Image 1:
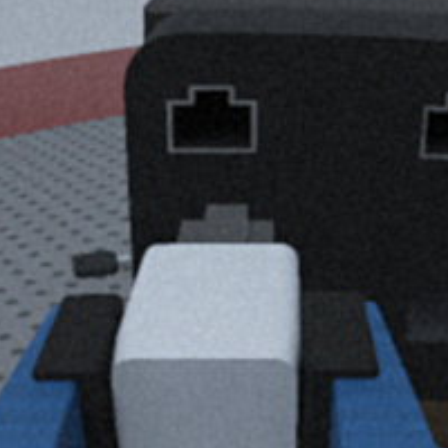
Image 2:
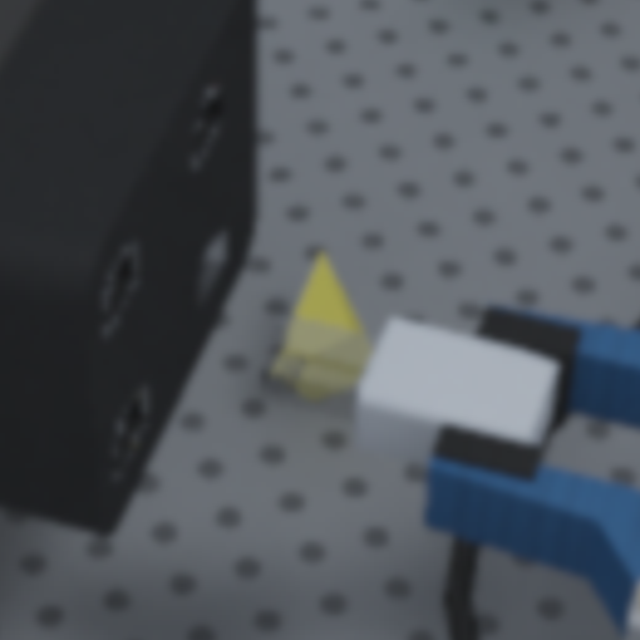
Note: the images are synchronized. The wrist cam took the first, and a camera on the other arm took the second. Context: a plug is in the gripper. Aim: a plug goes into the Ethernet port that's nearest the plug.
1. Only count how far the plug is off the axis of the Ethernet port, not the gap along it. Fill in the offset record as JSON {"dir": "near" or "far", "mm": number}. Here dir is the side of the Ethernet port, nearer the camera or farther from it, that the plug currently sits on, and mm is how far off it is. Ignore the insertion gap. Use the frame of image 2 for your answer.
{"dir": "far", "mm": 9.4}

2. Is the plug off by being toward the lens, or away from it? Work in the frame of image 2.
Away from the lens, 9.4 mm.

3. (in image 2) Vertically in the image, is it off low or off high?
Low
